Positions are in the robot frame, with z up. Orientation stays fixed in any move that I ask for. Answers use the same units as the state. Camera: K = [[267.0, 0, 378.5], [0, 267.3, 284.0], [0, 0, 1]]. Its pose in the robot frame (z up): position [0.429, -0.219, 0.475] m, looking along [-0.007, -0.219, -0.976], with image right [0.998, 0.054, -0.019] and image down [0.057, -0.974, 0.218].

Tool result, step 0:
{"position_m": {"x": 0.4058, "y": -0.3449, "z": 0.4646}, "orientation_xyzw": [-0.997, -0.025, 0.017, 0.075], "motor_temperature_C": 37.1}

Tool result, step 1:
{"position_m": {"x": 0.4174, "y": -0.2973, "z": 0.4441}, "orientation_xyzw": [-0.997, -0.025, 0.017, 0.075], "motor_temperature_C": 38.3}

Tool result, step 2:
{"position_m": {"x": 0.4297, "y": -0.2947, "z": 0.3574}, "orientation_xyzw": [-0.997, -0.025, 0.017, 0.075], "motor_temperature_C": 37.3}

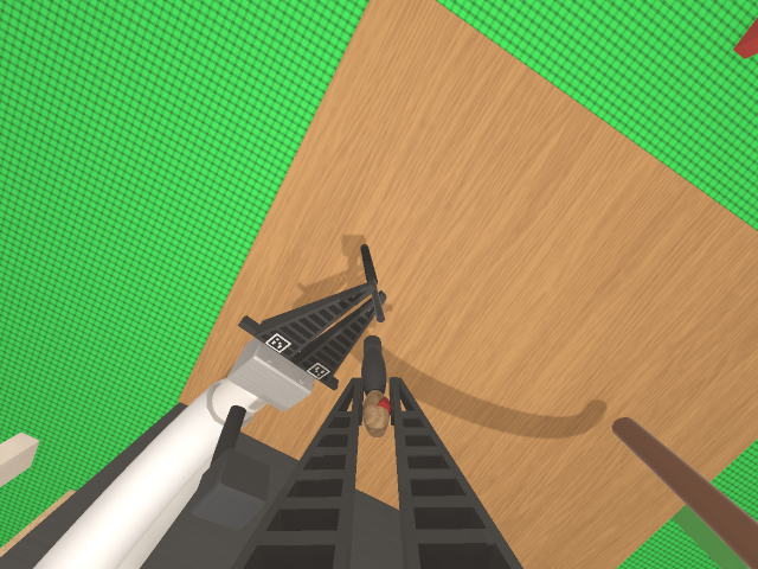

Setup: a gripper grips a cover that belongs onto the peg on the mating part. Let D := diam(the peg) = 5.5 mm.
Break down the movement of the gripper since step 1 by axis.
{"x": 0.0123, "y": 0.0026, "z": -0.0867}
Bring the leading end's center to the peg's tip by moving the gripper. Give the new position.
{"x": 0.4342, "y": -0.2829, "z": 0.3466}
